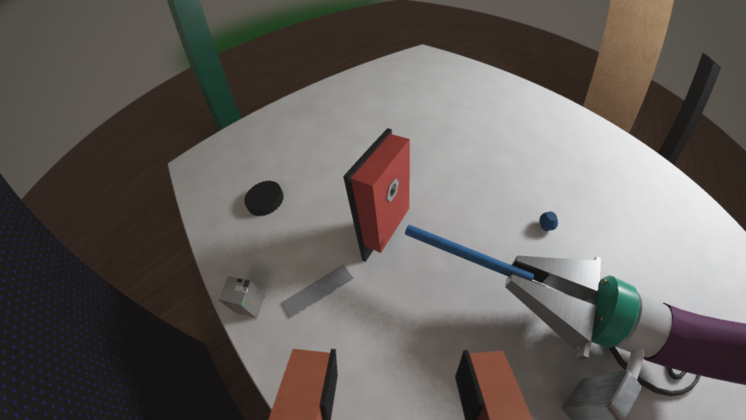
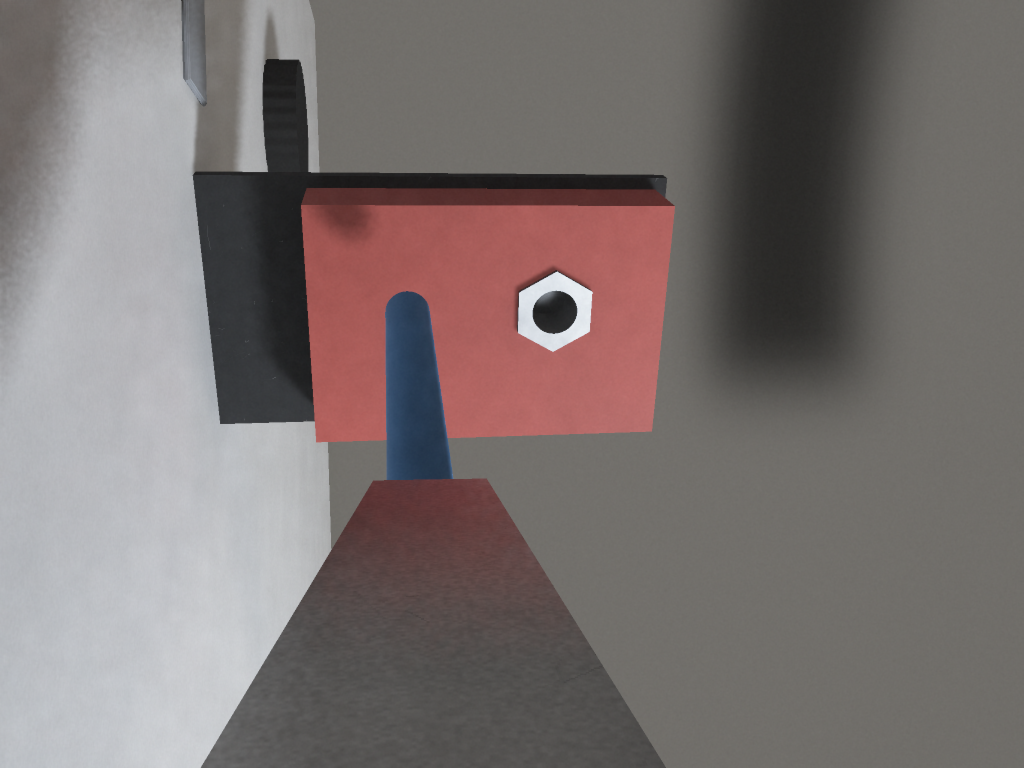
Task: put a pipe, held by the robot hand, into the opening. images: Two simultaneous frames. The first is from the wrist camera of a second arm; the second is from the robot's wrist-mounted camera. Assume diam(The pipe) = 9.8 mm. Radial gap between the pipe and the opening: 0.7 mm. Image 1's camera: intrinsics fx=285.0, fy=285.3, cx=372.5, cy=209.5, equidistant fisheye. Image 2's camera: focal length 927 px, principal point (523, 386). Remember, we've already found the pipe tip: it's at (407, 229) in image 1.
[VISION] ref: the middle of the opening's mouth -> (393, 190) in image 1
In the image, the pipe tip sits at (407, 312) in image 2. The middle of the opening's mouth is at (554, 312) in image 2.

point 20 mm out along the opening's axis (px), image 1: (415, 198)
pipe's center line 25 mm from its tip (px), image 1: (433, 240)
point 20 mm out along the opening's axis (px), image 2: (569, 342)
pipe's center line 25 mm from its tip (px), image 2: (410, 354)
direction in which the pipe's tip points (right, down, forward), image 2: [-0.14, -0.40, 0.91]
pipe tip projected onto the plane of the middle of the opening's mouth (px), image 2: (405, 289)
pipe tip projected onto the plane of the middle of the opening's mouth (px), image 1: (391, 223)
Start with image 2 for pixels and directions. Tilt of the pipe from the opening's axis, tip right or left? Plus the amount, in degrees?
0°
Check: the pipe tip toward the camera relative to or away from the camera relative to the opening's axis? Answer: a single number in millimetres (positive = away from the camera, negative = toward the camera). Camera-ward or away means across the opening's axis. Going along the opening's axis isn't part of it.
-16
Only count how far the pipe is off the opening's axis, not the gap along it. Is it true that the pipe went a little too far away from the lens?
No
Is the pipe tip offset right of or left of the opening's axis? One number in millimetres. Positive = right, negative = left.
-33
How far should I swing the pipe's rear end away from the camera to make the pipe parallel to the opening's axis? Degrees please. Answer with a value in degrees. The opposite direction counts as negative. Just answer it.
0
